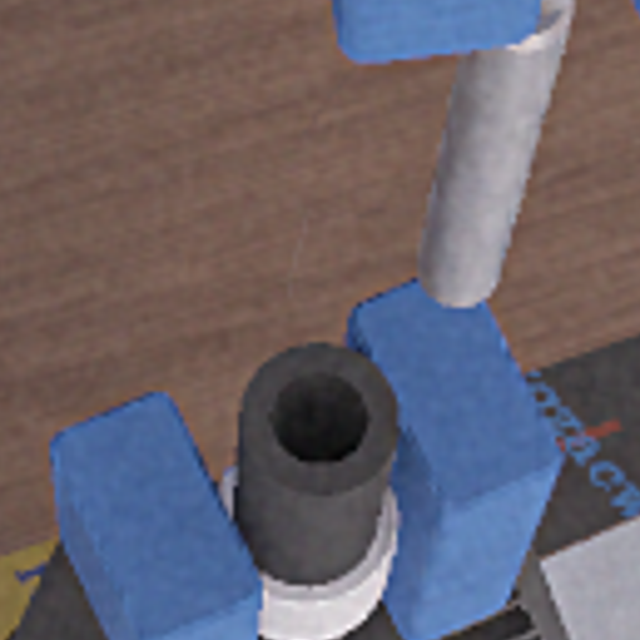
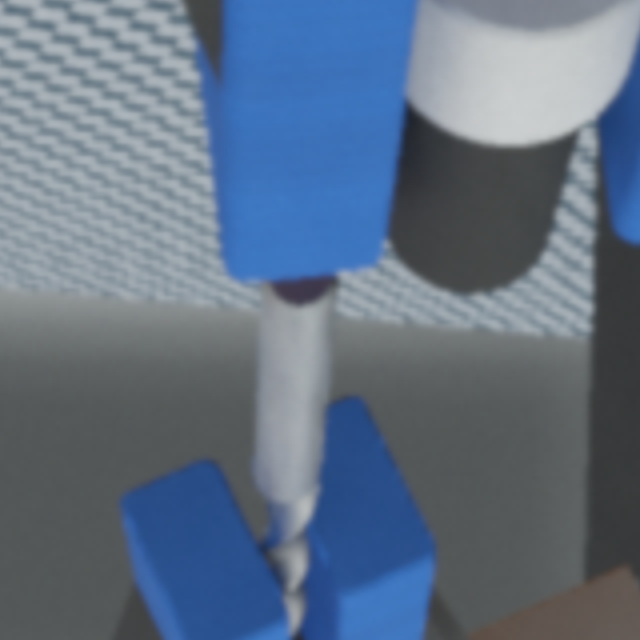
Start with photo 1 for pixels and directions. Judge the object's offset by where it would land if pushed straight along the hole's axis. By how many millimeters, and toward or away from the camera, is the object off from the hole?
7.7 mm away from the camera.

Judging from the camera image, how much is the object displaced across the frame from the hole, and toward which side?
6.9 mm toward the right
